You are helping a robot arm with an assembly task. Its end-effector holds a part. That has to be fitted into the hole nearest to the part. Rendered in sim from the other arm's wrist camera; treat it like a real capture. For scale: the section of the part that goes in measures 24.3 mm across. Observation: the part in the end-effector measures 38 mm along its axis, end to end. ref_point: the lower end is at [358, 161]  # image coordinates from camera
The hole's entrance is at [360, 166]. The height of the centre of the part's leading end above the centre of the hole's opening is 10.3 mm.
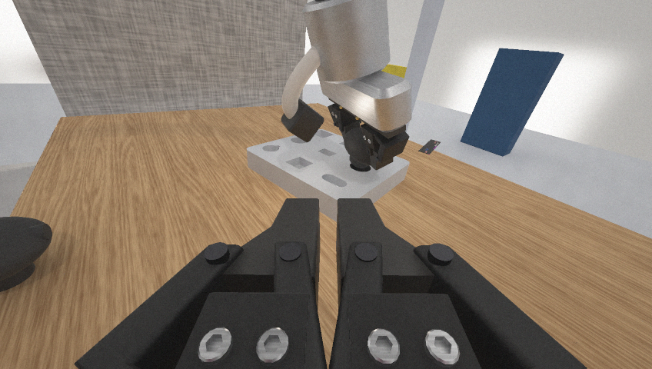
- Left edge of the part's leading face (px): [349, 157]
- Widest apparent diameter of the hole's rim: 20 px
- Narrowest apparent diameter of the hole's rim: 8 px
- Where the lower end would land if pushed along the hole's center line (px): [356, 168]
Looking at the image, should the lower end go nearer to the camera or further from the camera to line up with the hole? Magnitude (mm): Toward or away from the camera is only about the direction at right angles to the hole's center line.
Can't tell exactly from this view: somewhere between 3.0 mm nearer and 9.0 mm further. I'd look again from closer, or from another side.
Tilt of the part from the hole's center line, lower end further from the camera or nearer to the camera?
Further
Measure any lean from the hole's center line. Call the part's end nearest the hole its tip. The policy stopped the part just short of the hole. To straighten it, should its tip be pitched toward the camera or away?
Its tip should be pitched toward the camera.
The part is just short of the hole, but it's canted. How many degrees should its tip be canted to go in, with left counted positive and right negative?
-15°
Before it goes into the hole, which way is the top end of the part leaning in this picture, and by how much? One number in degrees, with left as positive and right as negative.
-15°
